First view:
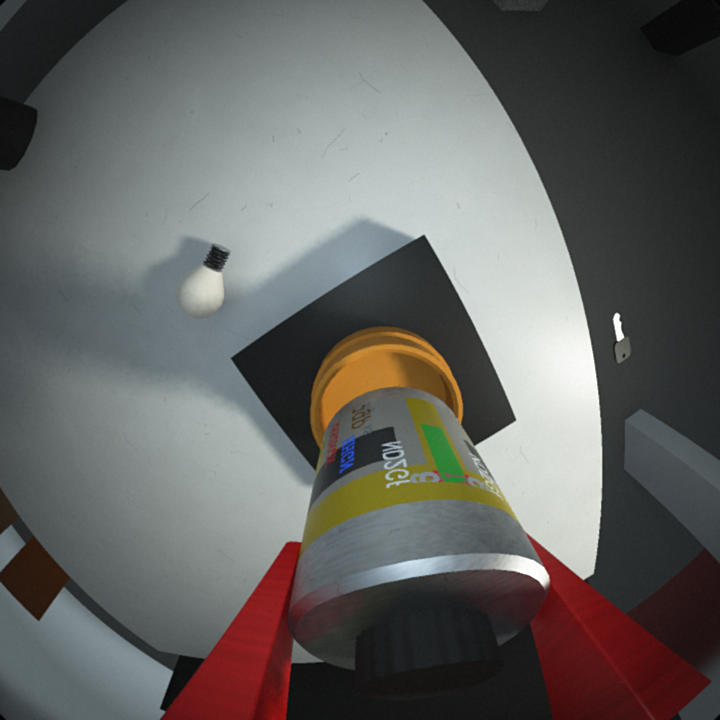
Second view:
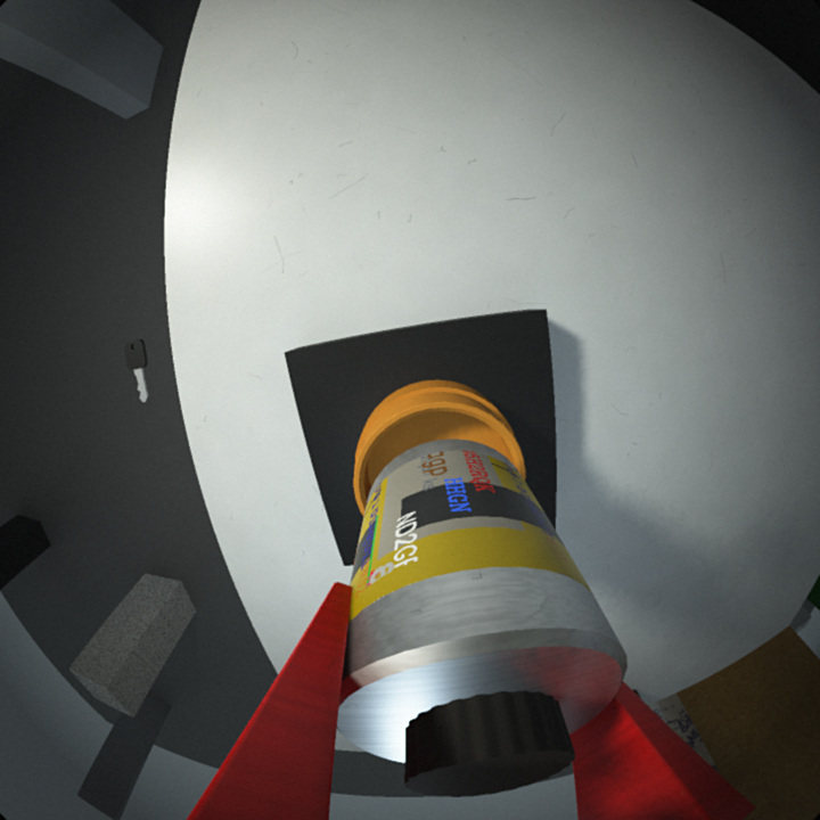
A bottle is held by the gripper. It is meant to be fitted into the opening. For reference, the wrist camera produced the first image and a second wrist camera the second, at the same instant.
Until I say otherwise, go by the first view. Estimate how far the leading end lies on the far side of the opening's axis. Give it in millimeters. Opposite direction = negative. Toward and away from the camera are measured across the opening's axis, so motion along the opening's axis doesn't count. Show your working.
The first view: leading end at (393, 450), opening at (387, 420)
The second view: leading end at (448, 512), opening at (441, 487)
Let g be the gap along the axis, d the offset away from the first view's camera, and s the offset to the right in the first view
s ≈ -0.1 mm
In the first view it looks 13.1 mm out along the axis: 0.46 g + 0.89 d = 13.1
In the second view it looks 9.6 mm out along the axis: 0.48 g - 0.82 d - 0.32 s = 9.6
Solving: g = 23.9 mm, d = 2.3 mm
Answer: 2.3
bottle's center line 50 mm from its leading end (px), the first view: (408, 540)
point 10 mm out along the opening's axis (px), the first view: (389, 430)
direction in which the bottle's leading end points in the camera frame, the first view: [0.00, -0.27, 0.96]
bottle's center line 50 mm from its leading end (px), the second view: (465, 614)
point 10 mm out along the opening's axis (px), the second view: (443, 498)
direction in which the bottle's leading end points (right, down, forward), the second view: [0.00, -0.27, 0.96]
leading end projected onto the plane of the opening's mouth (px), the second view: (442, 482)
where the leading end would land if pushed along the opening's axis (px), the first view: (388, 424)
